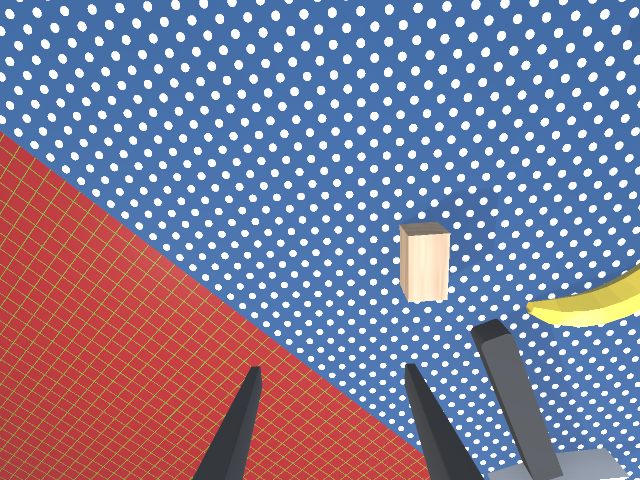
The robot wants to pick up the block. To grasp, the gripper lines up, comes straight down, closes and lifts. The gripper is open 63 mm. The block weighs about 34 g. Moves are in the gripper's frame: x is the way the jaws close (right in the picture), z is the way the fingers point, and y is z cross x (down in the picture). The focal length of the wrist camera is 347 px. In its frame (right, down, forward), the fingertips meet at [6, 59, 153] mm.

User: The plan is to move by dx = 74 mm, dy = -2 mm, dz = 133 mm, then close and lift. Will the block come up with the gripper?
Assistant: Yes.

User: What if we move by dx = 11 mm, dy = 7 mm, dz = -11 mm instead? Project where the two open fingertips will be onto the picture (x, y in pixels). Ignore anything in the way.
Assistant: [283, 405] and [435, 403]

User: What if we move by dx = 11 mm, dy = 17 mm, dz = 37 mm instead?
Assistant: [295, 354] and [409, 352]
